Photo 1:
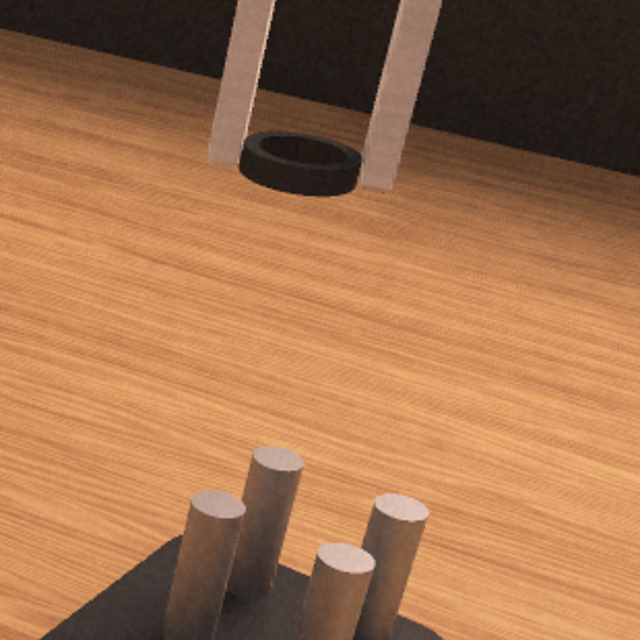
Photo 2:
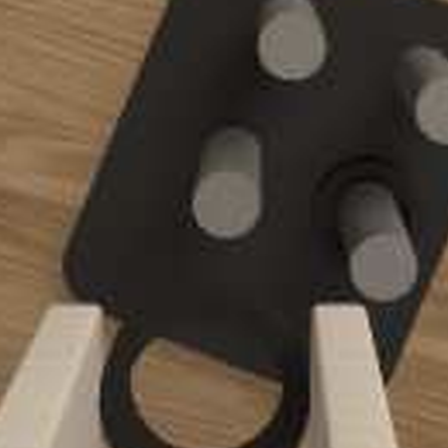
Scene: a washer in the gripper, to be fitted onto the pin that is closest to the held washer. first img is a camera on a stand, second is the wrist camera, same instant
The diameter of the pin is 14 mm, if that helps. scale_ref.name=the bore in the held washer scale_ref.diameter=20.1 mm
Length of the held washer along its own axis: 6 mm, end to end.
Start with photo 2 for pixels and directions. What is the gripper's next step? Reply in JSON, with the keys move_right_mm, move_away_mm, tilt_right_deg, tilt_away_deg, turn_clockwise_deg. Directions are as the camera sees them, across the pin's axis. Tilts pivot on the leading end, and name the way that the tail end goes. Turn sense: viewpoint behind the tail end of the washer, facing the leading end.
{"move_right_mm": 0.1, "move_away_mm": 1.8, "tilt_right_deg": 0, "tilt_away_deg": 0, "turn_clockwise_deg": 0}
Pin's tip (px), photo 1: [218, 504]
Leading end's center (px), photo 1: [296, 176]
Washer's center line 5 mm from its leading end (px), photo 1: [301, 155]
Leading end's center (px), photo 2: [207, 378]
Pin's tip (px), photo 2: [226, 204]
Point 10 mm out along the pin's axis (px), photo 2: [225, 218]
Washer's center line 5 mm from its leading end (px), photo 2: [205, 394]
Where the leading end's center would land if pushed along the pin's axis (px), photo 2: [227, 195]
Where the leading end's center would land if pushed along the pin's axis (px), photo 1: [219, 501]
